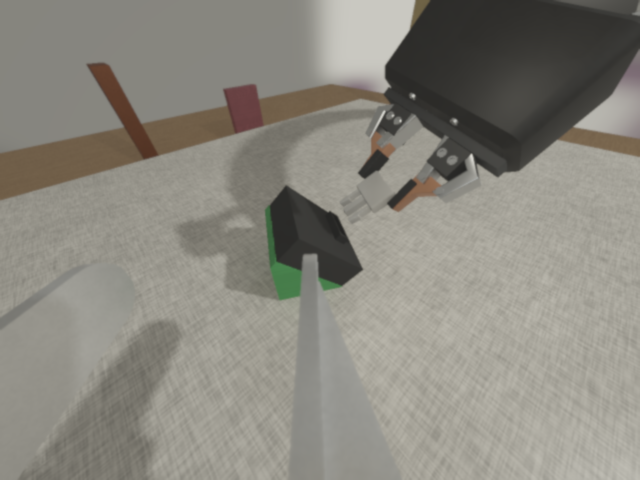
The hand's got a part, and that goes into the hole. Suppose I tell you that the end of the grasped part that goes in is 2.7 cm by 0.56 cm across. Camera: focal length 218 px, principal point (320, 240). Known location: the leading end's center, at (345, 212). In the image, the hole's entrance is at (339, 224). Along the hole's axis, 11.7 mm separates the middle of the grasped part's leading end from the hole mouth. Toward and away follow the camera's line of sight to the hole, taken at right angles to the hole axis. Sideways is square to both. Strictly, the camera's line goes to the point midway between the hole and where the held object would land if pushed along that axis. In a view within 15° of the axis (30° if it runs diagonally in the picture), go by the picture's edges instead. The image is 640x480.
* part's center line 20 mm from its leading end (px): (366, 197)
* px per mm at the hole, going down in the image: 1.2
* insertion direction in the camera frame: [-0.66, 0.63, 0.40]
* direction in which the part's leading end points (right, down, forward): [-0.79, 0.54, 0.30]
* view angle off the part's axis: 82 degrees
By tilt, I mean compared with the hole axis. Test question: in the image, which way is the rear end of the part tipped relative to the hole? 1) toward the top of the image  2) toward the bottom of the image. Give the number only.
2
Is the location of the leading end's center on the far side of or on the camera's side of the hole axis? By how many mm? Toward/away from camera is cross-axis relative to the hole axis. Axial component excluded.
Unclear from this view: probably between 9.0 mm to the camera's side and 3.0 mm to the far side. I'd look again from closer, or from another side.
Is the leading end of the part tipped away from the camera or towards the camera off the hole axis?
towards
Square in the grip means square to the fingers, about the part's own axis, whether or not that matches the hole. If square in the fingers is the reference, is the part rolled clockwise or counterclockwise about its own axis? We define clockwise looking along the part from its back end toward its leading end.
clockwise
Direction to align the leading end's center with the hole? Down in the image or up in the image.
down
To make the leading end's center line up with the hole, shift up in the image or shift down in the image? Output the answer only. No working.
down
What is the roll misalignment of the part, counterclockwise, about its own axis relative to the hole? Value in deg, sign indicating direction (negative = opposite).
2
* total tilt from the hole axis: 11 degrees
